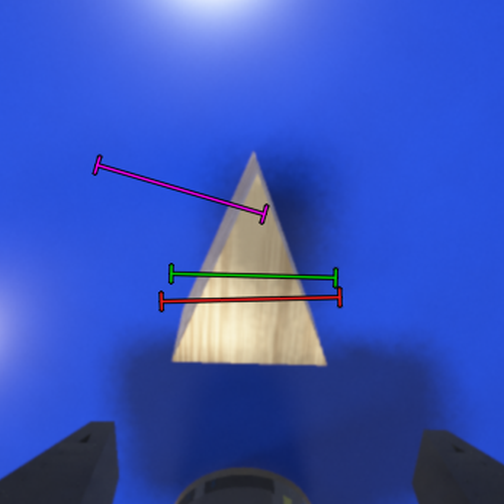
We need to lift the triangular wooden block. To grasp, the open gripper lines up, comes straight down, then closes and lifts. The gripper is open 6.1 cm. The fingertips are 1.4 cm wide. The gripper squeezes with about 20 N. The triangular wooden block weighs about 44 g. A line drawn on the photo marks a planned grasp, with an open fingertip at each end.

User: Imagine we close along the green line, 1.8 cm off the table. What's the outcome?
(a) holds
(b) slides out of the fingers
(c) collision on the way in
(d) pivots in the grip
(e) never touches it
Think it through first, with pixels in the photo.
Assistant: Open fingertips: (171, 273) and (335, 277)
Way in: clear.
The fingers overlap it by 2.3 cm from their tips.
Width at the pads: 4.2 cm
Once gripped, the pads press on it about 20° from head-on.
Weight: about 44 g
Center of mass: (250, 282), 0.2 cm horizontally from the middle of where it's gripped
The pads can hold that.
Answer: a
